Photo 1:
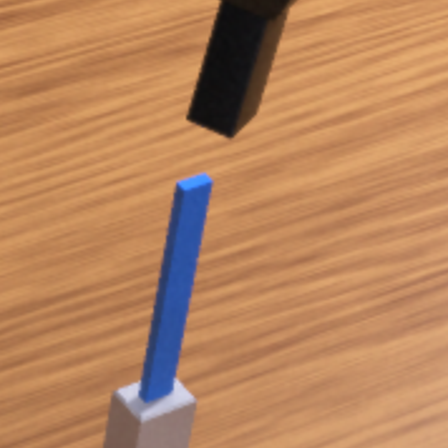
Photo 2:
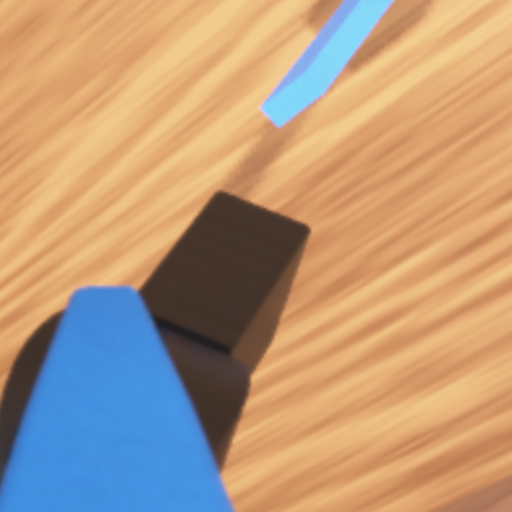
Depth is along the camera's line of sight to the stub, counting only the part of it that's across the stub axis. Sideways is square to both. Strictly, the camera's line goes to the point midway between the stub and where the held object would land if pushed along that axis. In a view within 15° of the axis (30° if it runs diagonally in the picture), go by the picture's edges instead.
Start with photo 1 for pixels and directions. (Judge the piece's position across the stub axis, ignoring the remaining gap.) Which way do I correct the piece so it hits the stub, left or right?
left
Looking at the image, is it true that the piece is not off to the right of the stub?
No
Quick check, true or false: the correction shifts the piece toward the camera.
False
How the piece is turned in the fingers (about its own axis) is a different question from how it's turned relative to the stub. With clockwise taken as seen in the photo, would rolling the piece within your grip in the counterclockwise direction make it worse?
No
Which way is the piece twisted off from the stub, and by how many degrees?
Counterclockwise, 30°
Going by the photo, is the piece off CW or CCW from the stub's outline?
It's off 30° CCW.
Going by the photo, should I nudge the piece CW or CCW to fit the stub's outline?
Nudge it 30° CW.
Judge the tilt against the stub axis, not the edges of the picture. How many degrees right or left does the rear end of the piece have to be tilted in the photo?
5° left.
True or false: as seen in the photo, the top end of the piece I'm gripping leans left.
False
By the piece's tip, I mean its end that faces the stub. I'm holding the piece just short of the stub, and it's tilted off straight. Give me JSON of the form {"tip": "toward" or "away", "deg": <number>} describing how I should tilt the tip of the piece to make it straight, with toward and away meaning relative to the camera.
{"tip": "away", "deg": 8}
